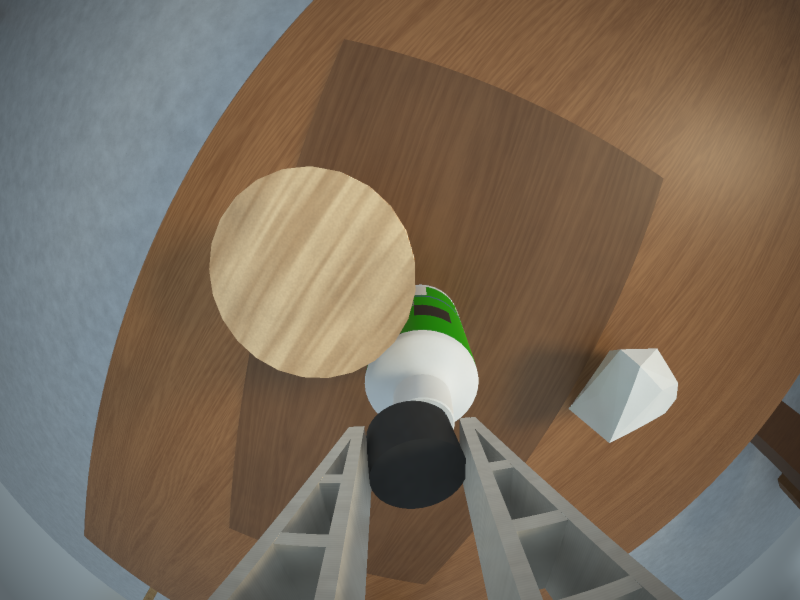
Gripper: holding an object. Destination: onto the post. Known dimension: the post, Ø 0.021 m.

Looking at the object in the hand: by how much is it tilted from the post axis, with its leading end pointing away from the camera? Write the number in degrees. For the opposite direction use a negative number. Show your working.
If it were straight, the object would be seen about 39° from end-on
It's seen about 38° from end-on
Its back end leans 39 - 38 = 1° towards the camera, so its leading end points away from the camera
So: +1
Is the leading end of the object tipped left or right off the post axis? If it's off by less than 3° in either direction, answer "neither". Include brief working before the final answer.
Leading end at [409, 436]
10 mm back along its center line: [414, 457]
If it were straight, that would be at [408, 458]
The difference has a component of 6.1 px right
At about 3.72 px/mm, that's 6.1 / 3.72 = 1.6 mm
Its back end leans asin(1.6 / 10) = 9° that way, so its leading end points left
So: Left
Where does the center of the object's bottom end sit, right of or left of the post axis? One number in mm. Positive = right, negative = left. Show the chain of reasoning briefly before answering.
Leading end at [409, 436], post at [422, 424]
Gap along the axis ≈ 11.4 mm
Pushed straight on, it lands at [409, 414]
Its miss has a component of 12.9 px left
Scale that way ≈ 3.1 px/mm
Offset = 12.9 / 3.1 = 4.2 mm
So: -4.2
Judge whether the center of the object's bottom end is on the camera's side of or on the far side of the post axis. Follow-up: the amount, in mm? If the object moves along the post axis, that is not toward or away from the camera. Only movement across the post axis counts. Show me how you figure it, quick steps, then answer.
Leading end at [409, 436], post at [422, 424]
Gap along the axis ≈ 11.4 mm
Pushed straight on, it lands at [409, 414]
Its miss has a component of 10.5 px towards the camera
Scale that way ≈ 2.47 px/mm
Offset = 10.5 / 2.47 = 4.3 mm
So: 4.3 mm to the camera's side
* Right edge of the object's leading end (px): [450, 431]
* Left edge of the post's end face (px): [391, 424]
